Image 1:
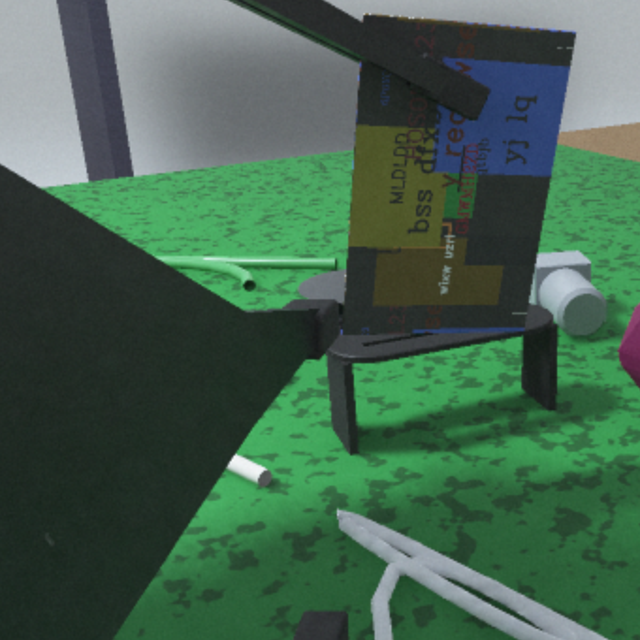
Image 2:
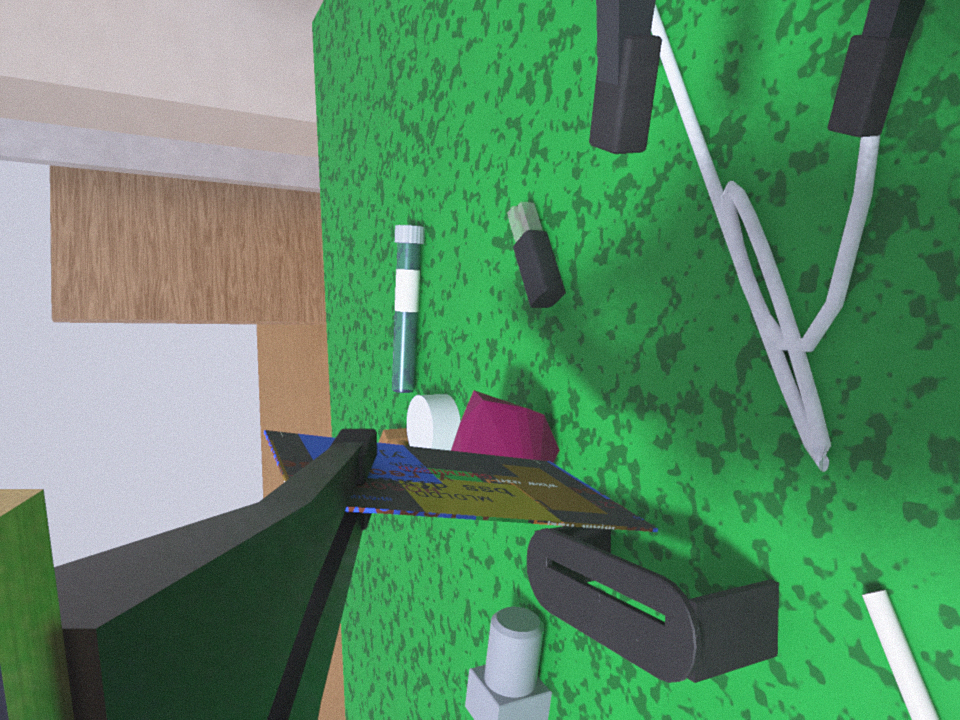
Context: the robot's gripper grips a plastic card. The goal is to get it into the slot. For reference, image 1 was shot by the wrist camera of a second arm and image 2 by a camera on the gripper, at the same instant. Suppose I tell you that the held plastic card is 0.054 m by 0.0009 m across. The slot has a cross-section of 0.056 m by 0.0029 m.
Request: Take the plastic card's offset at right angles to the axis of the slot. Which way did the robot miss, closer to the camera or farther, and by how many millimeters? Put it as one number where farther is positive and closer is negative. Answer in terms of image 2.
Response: -27 mm

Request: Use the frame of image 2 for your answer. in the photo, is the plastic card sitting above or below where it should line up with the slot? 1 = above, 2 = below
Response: 1

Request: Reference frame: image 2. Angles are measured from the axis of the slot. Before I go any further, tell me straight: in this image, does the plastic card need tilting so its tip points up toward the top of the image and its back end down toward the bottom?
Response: Yes

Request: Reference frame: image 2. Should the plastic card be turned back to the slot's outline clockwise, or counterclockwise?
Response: counterclockwise

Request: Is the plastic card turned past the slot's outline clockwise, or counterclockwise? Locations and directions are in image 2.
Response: clockwise
